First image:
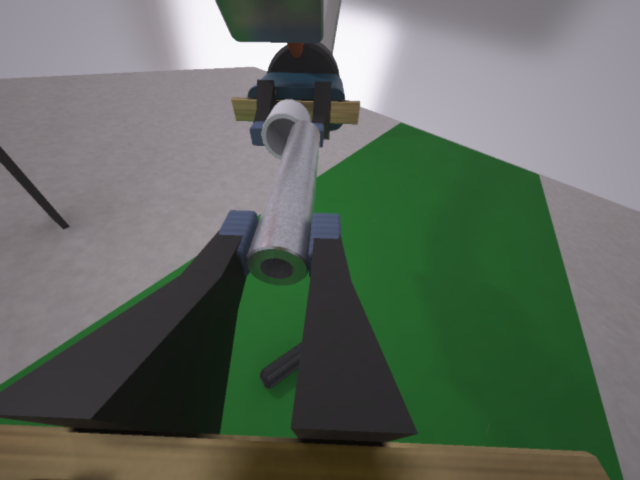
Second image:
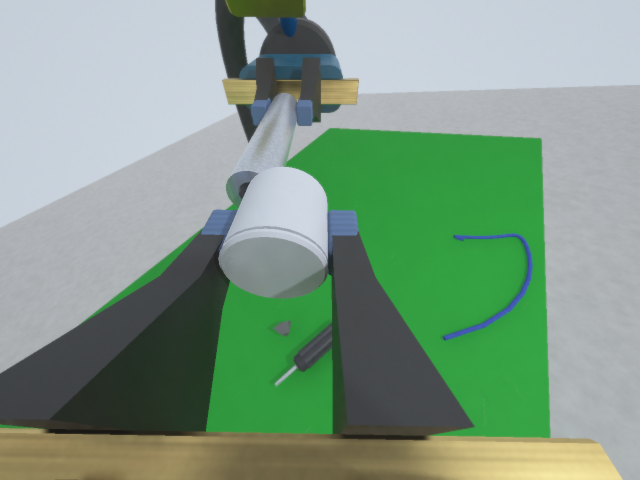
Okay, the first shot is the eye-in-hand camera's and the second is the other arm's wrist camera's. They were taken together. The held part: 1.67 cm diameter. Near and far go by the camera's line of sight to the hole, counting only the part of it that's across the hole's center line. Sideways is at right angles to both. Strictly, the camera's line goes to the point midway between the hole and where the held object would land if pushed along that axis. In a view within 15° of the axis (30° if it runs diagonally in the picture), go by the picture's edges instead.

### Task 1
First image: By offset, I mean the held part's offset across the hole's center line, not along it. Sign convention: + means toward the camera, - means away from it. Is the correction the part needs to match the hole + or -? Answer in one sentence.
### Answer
The correction is -.

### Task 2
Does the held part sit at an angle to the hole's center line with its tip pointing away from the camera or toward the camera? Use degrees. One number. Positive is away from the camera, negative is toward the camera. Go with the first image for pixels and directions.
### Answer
0.0

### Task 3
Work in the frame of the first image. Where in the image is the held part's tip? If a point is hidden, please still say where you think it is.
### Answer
(305, 136)

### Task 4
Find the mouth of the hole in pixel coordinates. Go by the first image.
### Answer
(284, 138)

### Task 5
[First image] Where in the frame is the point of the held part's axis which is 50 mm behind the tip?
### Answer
(294, 185)

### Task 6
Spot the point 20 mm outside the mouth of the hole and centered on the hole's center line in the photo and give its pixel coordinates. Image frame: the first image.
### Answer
(279, 154)

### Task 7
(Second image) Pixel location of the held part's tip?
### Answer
(252, 194)

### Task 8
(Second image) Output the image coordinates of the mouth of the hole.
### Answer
(287, 203)

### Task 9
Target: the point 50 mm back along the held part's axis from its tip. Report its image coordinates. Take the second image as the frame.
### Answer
(275, 134)

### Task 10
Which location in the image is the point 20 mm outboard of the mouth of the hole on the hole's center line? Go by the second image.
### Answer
(293, 172)

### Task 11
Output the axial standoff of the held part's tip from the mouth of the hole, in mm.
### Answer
2 mm

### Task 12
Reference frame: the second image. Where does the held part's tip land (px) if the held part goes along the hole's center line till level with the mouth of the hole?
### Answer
(250, 197)

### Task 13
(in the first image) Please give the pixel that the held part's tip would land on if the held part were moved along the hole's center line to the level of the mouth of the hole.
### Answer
(305, 135)
